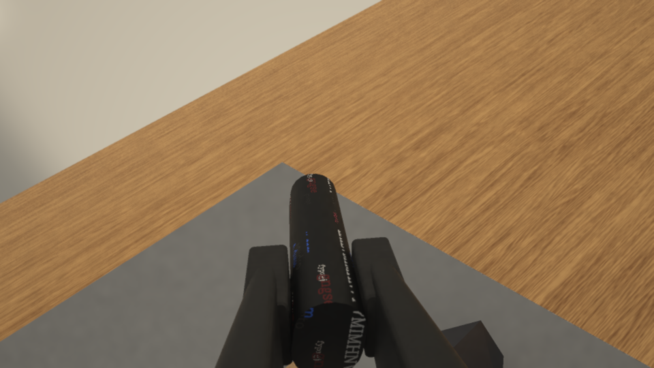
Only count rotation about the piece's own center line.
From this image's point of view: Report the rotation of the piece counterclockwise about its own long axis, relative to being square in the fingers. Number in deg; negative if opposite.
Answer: -8.7
